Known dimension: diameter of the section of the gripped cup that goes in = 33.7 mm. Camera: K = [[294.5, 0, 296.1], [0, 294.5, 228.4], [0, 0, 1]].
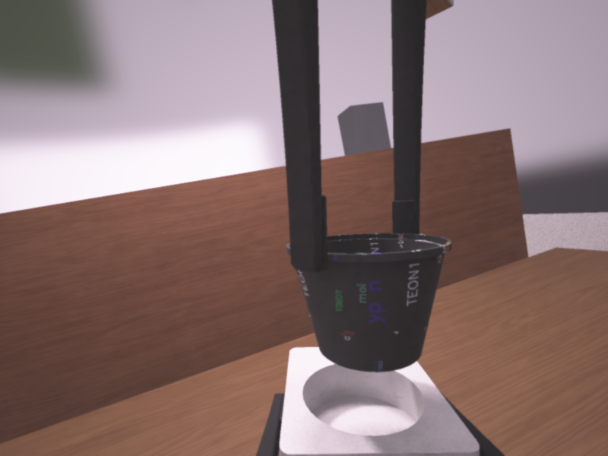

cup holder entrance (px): (360, 391)
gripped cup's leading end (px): (368, 344)
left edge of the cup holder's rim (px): (303, 386)
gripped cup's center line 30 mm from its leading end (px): (364, 257)
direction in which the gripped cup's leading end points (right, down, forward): [0.06, 1.00, 0.07]
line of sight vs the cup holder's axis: 58.2°
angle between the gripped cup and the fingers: 2.5°
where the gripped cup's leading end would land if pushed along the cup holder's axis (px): (369, 391)
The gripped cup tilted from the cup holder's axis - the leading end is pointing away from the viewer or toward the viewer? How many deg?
away, 1.3°
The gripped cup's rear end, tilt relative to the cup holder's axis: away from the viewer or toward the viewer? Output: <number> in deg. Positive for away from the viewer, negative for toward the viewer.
-1.3
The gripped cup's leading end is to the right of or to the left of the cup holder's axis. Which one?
right
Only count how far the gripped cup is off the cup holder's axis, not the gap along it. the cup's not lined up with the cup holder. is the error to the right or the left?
to the right
